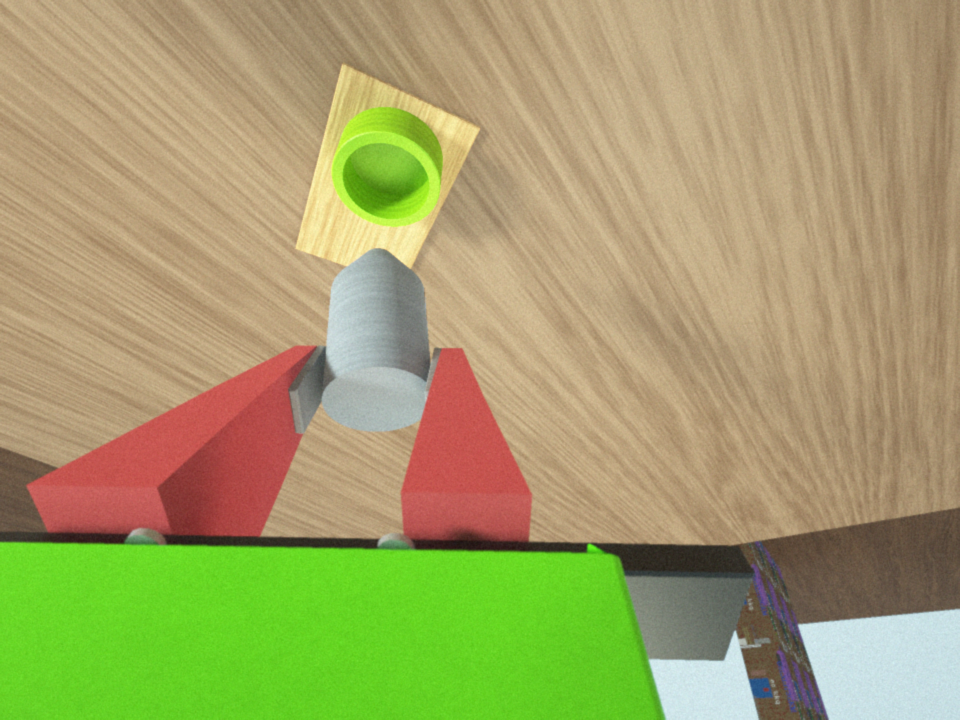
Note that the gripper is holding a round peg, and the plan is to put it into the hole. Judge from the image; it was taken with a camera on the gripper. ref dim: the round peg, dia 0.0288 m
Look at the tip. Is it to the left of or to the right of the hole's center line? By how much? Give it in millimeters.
2.8 mm right
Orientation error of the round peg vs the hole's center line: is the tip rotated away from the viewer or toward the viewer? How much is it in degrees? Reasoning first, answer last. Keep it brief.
Tip at (378, 260)
50 mm back along its center line: (378, 376)
If it were straight, that would be at (354, 381)
The difference has a component of 7.8 px toward the viewer
At about 2.08 px/mm, that's 7.8 / 2.08 = 3.8 mm
Its back end leans asin(3.8 / 50) = 4° that way, so its tip points away from the viewer
Answer: 4° away
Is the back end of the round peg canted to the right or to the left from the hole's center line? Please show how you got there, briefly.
Tip at (378, 260)
50 mm back along its center line: (378, 376)
If it were straight, that would be at (354, 381)
The difference has a component of 22.7 px to the right
At about 3.72 px/mm, that's 22.7 / 3.72 = 6.1 mm
Its back end leans asin(6.1 / 50) = 7° that way, so its tip points to the left
Answer: right
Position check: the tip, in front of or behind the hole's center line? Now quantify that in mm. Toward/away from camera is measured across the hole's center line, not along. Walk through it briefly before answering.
Tip at (378, 260), hole at (386, 183)
Gap along the axis ≈ 31.1 mm
Pushed straight in, it lands at (390, 203)
Its miss has a component of 18.7 px away from the viewer
Scale that way ≈ 2.3 px/mm
Offset = 18.7 / 2.3 = 8.1 mm
Answer: 8.1 mm behind
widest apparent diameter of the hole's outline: 89 px
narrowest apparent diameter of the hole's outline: 73 px
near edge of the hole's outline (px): (394, 145)
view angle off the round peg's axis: 39°
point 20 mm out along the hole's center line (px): (378, 218)
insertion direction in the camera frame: [0.02, -0.79, 0.62]
